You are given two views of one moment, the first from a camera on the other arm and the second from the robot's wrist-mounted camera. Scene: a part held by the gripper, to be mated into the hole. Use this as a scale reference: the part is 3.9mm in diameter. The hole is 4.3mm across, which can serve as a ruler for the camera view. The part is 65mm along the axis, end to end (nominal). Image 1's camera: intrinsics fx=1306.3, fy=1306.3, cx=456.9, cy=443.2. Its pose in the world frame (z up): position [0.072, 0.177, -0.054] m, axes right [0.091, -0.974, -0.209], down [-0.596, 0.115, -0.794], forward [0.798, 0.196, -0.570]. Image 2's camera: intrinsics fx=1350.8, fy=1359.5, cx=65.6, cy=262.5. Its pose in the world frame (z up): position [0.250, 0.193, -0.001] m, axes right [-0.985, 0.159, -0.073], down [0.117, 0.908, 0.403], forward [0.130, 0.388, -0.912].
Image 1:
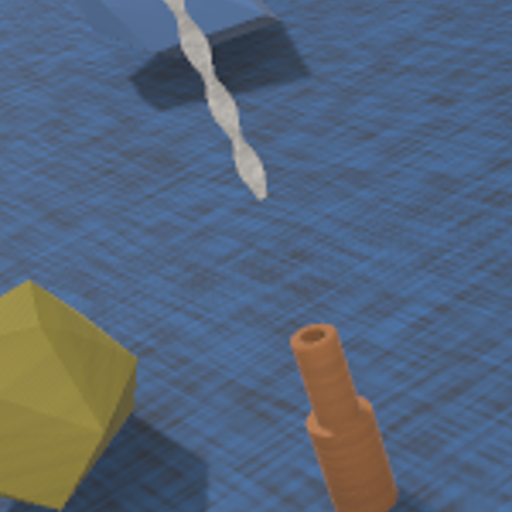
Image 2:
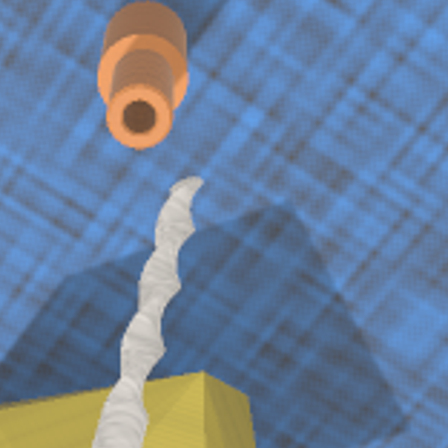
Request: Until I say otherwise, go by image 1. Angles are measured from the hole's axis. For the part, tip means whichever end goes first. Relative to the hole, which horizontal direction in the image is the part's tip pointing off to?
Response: Right
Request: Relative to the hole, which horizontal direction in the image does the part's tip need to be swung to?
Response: Left
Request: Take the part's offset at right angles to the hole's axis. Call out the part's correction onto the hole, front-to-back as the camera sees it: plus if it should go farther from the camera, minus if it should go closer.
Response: +5.8 mm
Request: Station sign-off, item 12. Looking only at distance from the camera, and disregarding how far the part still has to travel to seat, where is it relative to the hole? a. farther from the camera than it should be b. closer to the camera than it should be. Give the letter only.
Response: b
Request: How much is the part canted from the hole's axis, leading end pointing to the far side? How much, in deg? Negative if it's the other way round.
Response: -13
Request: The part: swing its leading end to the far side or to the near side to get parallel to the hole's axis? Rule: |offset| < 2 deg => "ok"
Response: far side
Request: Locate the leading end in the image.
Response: [262, 196]
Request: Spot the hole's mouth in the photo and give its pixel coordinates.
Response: [313, 335]
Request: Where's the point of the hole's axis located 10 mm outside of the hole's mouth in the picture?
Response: [296, 285]
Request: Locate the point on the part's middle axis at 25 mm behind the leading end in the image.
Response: [193, 41]
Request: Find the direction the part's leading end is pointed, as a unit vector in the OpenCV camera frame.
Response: [0.36, 0.85, 0.38]
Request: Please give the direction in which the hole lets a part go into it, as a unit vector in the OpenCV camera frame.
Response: [0.21, 0.79, 0.57]
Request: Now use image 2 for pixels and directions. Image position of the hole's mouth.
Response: [139, 117]
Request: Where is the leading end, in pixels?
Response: [186, 186]
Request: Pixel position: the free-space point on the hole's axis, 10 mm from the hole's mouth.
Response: [137, 143]
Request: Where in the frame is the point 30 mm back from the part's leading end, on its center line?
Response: [137, 368]
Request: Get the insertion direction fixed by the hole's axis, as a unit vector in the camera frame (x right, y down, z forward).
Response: [0.07, -0.40, 0.91]
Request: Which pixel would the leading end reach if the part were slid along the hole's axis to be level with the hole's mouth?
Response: [184, 103]
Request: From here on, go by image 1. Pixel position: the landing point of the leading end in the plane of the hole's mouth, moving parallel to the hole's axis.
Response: [313, 352]
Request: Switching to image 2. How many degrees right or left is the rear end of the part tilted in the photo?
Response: 8° left.
